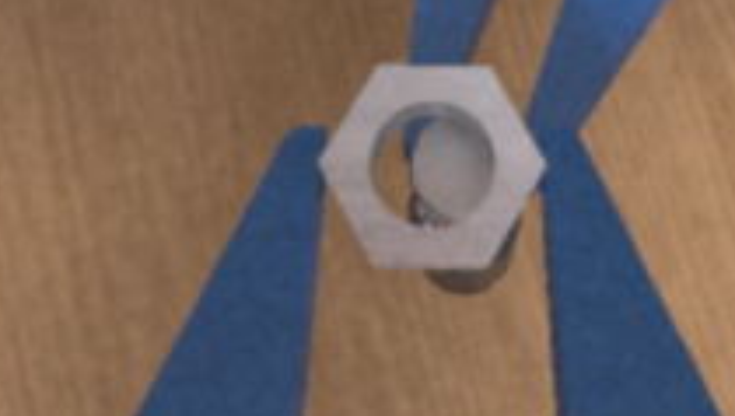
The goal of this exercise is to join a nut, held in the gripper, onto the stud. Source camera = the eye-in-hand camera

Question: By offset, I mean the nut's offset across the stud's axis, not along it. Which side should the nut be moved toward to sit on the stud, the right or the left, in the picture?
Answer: right
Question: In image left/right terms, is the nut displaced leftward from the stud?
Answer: Yes
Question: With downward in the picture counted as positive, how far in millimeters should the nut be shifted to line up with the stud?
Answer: -1.0 mm
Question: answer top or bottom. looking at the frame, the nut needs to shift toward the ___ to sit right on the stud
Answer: top
